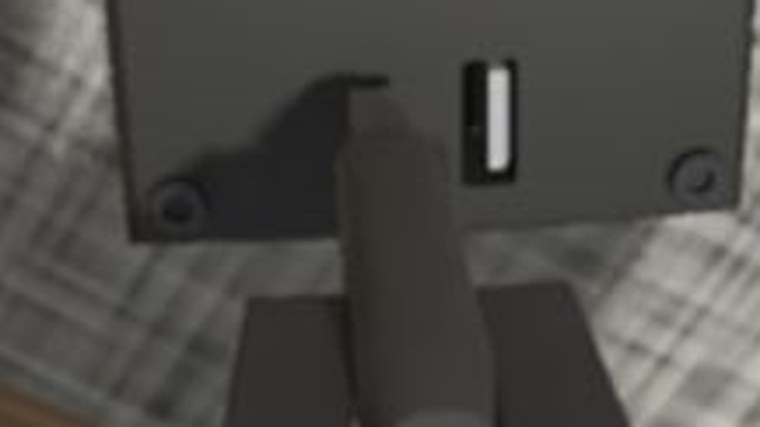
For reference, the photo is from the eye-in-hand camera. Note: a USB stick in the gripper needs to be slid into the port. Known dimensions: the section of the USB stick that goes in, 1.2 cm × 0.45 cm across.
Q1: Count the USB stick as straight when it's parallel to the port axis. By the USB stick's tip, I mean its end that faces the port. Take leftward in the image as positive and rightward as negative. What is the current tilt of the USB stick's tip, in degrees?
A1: 2°
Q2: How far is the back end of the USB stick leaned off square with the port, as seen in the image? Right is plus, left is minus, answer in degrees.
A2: 2°
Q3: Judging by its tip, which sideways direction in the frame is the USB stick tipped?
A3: Left
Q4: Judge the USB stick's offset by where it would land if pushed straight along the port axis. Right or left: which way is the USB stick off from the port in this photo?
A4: It's off to the left.
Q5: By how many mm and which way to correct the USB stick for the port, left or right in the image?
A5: 10.3 mm right
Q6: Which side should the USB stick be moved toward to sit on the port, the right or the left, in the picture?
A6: right
